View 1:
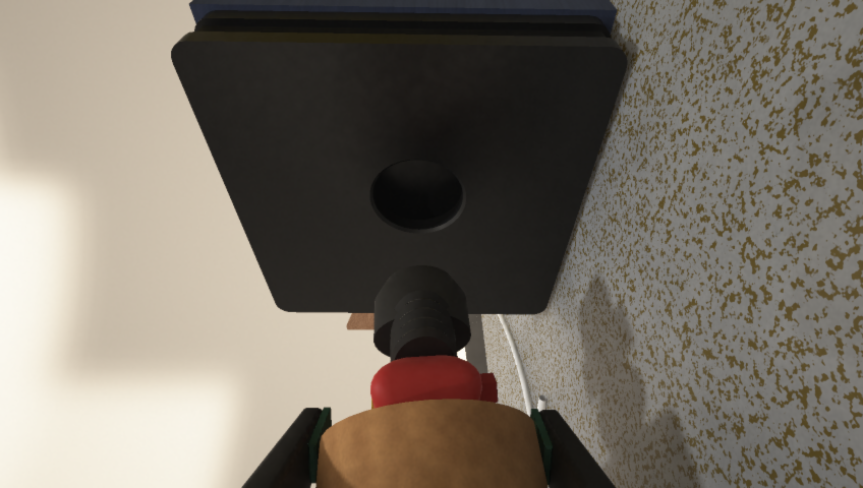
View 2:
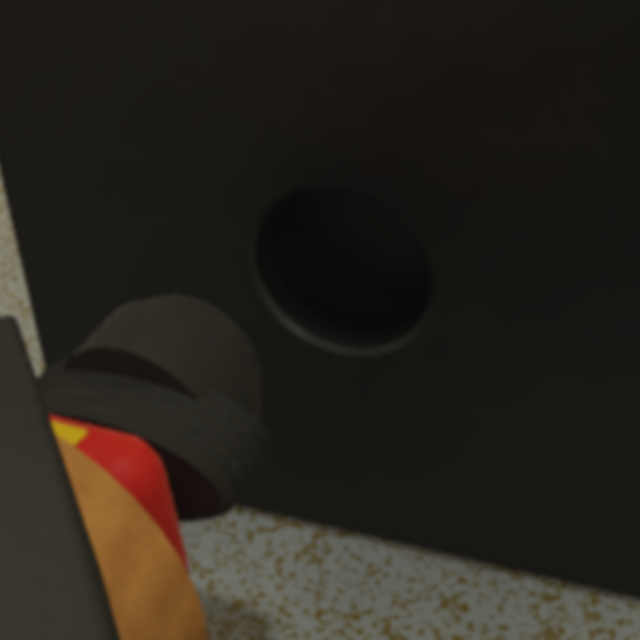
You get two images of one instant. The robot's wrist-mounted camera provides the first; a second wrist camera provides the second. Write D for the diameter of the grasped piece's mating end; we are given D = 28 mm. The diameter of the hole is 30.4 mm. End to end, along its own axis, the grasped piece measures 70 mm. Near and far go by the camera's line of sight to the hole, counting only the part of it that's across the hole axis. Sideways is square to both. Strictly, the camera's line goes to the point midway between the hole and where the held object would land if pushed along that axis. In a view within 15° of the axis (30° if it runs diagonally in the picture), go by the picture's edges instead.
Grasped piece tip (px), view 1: [419, 286]
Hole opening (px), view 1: [418, 199]
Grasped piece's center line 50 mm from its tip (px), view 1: [429, 455]
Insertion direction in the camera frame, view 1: [0.00, -0.72, 0.69]
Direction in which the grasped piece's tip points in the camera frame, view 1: [-0.07, -0.76, 0.65]
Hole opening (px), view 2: [337, 273]
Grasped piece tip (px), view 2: [197, 351]
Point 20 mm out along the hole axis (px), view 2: [291, 334]
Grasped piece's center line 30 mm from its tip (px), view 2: [97, 474]
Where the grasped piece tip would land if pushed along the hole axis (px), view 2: [265, 270]
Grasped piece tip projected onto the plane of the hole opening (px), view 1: [421, 227]

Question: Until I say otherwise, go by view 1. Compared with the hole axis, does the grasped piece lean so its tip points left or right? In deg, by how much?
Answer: Left, 5°

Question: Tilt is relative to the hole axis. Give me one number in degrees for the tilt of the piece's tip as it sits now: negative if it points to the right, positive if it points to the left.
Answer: +5°

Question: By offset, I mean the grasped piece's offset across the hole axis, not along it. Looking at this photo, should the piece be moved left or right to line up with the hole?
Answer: It should be moved left.

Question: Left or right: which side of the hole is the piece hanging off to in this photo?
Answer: right

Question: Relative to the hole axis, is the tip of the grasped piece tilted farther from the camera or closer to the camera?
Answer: Closer

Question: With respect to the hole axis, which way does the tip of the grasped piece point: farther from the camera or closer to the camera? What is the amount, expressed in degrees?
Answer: Closer, 3°

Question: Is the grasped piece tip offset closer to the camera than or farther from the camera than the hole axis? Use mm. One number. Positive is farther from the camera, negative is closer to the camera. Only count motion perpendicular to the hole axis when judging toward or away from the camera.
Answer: +13.0

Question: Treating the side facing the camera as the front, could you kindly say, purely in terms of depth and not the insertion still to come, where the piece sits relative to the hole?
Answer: Behind it
